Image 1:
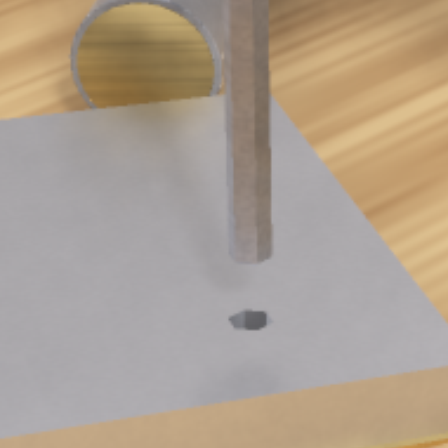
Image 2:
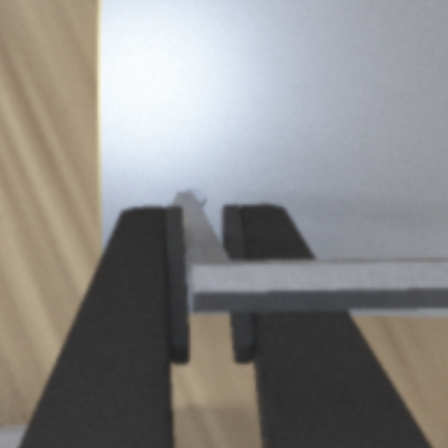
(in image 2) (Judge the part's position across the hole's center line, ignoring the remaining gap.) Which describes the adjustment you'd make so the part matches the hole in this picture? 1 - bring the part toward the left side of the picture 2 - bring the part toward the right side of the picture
2

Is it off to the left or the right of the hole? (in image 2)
left

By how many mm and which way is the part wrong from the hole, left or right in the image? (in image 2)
1.5 mm left

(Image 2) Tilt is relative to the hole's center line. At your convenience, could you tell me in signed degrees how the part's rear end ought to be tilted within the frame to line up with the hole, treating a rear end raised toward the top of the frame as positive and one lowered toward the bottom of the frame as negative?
-2°

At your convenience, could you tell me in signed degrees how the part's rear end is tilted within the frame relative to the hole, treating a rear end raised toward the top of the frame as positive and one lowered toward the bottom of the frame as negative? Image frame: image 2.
+2°

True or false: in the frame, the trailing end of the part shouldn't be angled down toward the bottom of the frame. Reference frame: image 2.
False
